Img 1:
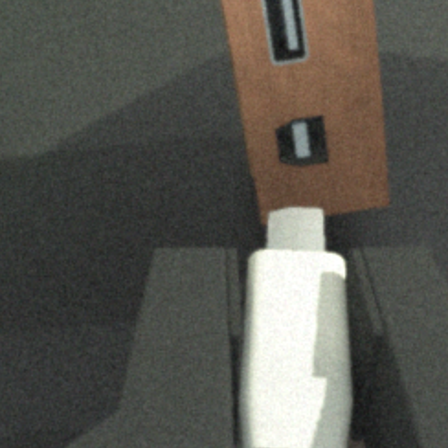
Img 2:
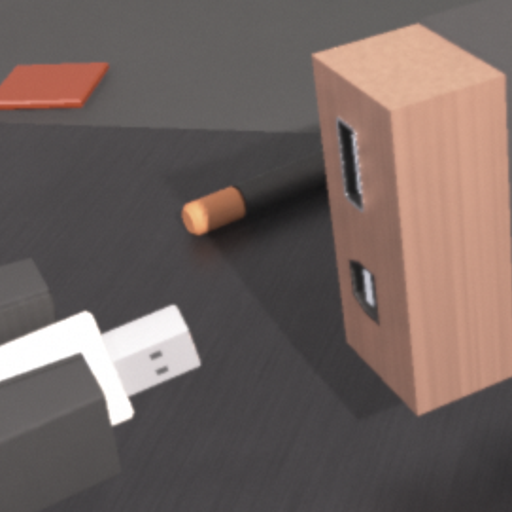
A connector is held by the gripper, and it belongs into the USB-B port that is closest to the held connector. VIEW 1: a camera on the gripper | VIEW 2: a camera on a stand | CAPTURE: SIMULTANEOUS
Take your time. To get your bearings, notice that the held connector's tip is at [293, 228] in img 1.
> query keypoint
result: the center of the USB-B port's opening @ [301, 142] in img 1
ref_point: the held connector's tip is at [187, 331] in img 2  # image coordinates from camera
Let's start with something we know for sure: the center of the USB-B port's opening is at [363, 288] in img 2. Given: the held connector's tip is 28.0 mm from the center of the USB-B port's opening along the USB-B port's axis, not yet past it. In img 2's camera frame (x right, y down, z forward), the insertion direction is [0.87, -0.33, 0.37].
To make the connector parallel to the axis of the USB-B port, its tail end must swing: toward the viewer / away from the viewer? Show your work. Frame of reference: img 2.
If it were straight, the connector would be seen about 77° from end-on
It's seen about 88° from end-on
Its tail end leans 88 - 77 = 11° away from the viewer, so its tip points toward the viewer
=> toward

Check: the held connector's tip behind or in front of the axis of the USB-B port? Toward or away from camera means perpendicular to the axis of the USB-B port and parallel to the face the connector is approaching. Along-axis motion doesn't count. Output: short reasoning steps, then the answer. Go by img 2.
Img 2: tip at [187, 331], USB-B port at [363, 288]
Img 1: tip at [293, 228], USB-B port at [301, 142]
Let g be the gap along the axis, d the offset away from img 2's camera, and s the offset downward in img 2
s ≈ -3.2 mm
In img 2 it looks 27.2 mm out along the axis: 0.94 g + 0.35 d = 27.2
In img 1 it looks -4.0 mm across the axis (right is positive): -0.87 d + 0.49 s = -4.0
Solving: g = 27.9 mm, d = 2.8 mm
=> behind

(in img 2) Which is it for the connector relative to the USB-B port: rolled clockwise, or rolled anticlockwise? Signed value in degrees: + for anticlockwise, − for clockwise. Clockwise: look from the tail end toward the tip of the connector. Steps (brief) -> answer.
Across its tip, its midline runs from [180, 316] to [194, 347]
Matched to the USB-B port, that would run from [181, 319] to [193, 344]
So it's rolled about 10° clockwise
=> -10

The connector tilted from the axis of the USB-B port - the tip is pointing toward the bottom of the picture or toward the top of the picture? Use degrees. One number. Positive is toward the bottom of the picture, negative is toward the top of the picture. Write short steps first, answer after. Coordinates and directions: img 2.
Tip at [187, 331]
10 mm back along its center line: [124, 358]
If it were straight, that would be at [124, 354]
The difference has a component of 3.2 px toward the bottom of the picture
At about 6.76 px/mm, that's 3.2 / 6.76 = 0.5 mm
Its tail end leans asin(0.5 / 10) = 3° that way, so its tip points toward the top of the picture
=> -3
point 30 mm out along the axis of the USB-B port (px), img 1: [325, 237]
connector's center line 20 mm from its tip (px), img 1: [293, 337]
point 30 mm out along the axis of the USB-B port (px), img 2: [185, 355]
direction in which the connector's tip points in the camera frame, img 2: [0.90, -0.39, 0.20]
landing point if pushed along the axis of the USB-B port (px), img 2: [351, 272]
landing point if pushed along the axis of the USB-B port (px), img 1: [277, 141]
